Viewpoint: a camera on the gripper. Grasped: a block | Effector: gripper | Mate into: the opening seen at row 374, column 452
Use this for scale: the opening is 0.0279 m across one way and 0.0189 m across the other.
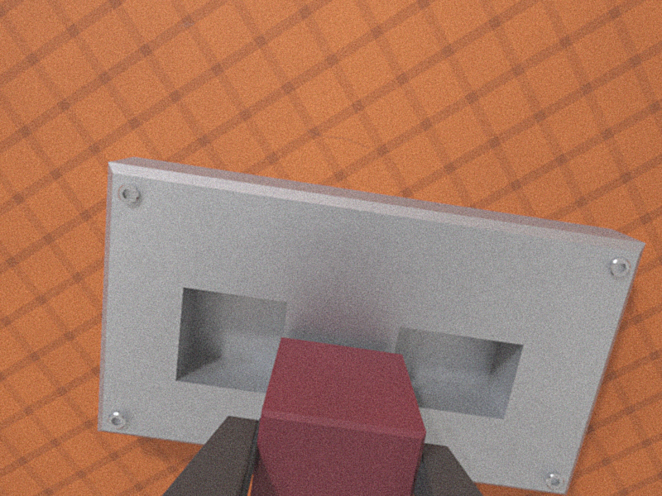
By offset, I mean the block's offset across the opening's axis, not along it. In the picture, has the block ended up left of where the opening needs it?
Yes

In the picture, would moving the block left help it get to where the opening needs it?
No

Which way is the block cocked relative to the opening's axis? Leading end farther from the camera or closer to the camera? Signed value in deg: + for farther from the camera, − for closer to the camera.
2

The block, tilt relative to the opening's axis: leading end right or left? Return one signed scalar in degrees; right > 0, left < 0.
-1
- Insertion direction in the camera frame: [0.01, -0.25, 0.97]
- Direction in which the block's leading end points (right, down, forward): [0.01, -0.21, 0.98]

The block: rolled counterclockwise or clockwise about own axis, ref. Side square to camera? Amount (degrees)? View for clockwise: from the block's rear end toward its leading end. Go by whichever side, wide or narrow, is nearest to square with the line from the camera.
Clockwise, 9°
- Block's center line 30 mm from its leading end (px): [336, 466]
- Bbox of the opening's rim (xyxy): [384, 326, 523, 419]
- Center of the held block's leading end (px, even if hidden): [335, 380]
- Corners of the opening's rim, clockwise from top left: [399, 326], [523, 344], [503, 419], [384, 402]
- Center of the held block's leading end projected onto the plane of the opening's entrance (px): [335, 374]
